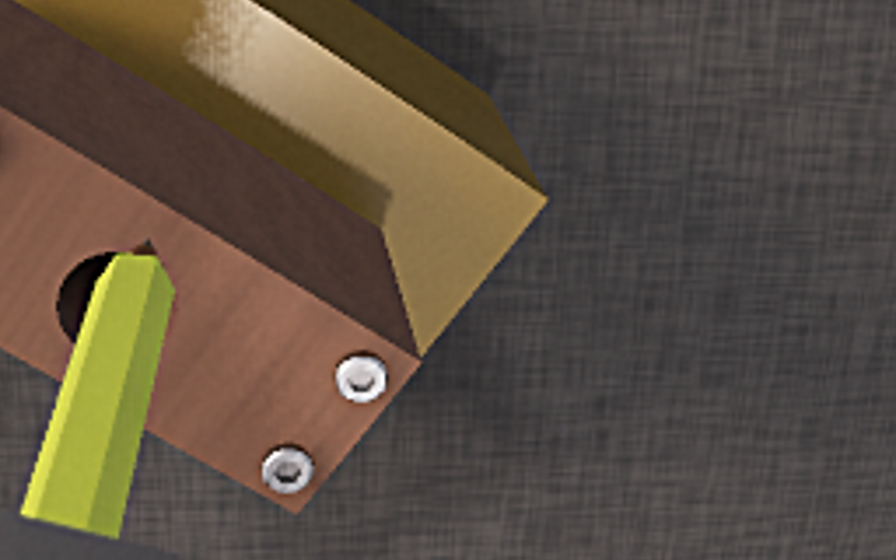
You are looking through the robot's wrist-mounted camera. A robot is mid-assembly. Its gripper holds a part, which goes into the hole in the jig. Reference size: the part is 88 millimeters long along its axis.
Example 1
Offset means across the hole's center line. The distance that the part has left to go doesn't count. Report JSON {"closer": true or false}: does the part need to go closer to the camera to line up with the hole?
{"closer": false}
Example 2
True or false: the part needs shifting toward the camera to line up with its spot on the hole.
False
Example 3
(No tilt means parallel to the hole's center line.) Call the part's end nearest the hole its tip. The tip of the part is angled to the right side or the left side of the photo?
It is angled to the right side.
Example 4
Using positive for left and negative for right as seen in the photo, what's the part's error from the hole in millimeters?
-3 mm
